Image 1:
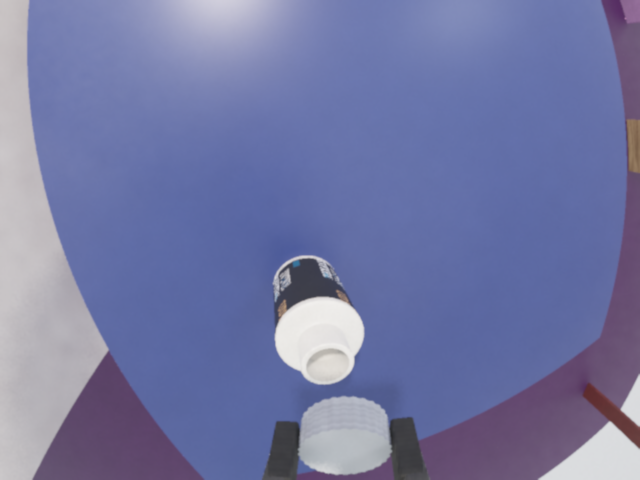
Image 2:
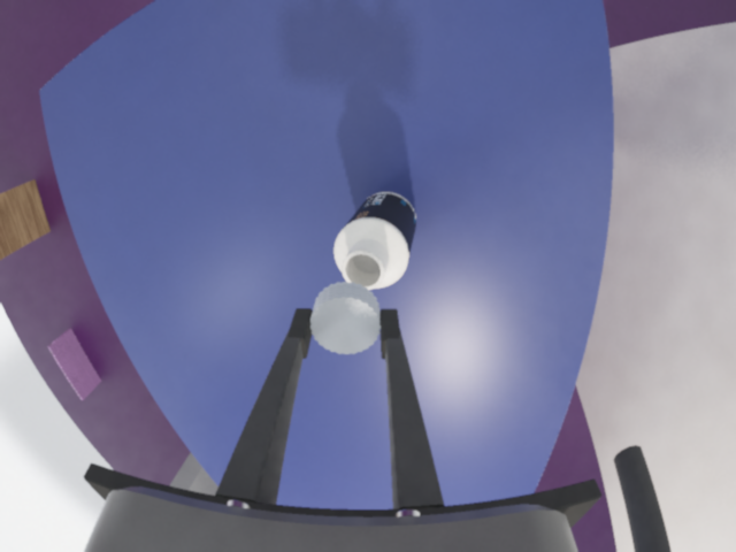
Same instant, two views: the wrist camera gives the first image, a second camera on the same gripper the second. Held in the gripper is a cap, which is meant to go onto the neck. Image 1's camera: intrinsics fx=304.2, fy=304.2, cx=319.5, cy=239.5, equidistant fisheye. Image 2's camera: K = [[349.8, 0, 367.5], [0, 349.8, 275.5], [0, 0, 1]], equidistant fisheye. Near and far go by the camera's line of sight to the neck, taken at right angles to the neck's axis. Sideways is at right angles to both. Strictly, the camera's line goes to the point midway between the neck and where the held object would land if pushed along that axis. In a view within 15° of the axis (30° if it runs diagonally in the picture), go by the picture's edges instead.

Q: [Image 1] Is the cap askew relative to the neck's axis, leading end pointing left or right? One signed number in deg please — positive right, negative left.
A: 12
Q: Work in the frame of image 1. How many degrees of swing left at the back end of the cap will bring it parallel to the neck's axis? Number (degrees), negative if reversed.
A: -12
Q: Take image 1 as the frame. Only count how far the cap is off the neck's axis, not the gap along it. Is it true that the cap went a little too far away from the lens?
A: No
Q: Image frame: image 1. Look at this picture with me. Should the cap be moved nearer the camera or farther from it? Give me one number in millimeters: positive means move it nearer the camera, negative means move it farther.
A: -2 mm
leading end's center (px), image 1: (344, 423)
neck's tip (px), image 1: (327, 365)
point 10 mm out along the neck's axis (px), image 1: (332, 380)
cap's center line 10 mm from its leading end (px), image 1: (344, 447)
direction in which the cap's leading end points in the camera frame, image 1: [0.05, -0.31, 0.95]
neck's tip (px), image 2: (362, 271)
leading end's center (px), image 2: (346, 310)
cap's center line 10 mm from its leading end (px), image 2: (345, 323)
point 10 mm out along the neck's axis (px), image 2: (358, 280)
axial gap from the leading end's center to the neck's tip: 0.035 m
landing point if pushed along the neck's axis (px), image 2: (363, 274)
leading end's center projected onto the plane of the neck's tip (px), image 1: (326, 362)
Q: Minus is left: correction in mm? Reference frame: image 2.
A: -1 mm
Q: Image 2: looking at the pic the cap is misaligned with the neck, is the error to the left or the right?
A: to the right
